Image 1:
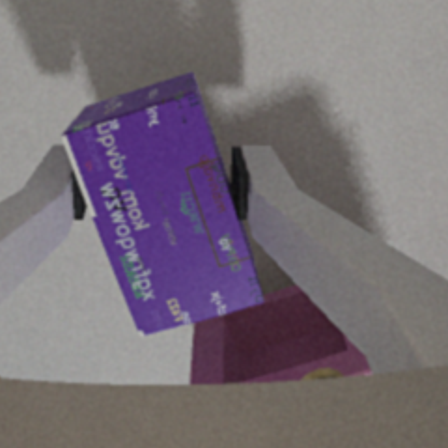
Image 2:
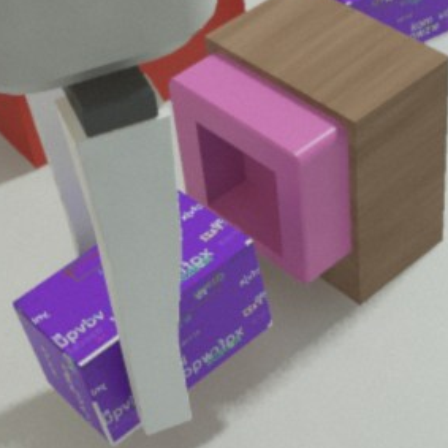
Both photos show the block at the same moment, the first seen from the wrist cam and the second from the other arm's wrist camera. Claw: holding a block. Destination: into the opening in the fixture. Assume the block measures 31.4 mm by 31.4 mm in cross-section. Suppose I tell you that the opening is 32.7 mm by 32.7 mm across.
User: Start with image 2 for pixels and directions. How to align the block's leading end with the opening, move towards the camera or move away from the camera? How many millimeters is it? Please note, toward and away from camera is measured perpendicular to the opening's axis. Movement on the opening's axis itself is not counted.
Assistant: Away, 9.6 mm
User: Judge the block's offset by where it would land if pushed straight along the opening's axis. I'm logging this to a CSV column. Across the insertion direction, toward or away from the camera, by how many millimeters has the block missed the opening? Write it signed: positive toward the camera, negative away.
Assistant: 9.6
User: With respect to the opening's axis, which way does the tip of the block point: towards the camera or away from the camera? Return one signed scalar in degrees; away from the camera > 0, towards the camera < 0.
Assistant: -4
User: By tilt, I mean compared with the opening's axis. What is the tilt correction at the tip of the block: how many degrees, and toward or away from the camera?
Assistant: 4° away from the camera
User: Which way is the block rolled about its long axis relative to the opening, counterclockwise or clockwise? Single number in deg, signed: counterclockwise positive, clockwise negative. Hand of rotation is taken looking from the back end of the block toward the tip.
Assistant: 4
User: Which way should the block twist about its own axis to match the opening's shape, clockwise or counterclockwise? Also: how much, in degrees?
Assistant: Clockwise, 4°
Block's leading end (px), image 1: (200, 292)
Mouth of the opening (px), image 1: (280, 332)
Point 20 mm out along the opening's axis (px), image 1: (258, 274)
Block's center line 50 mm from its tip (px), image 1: (138, 117)
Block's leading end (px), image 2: (226, 255)
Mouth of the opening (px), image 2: (239, 190)
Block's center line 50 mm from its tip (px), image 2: (76, 364)
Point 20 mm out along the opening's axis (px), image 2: (186, 226)
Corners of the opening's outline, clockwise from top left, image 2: (195, 120), (275, 172), (283, 258), (207, 205)
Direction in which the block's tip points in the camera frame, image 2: [0.76, -0.54, 0.37]
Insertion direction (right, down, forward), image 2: [0.74, -0.51, 0.43]
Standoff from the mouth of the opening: 19.4 mm
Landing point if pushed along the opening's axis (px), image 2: (278, 218)
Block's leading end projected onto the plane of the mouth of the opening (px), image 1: (224, 346)
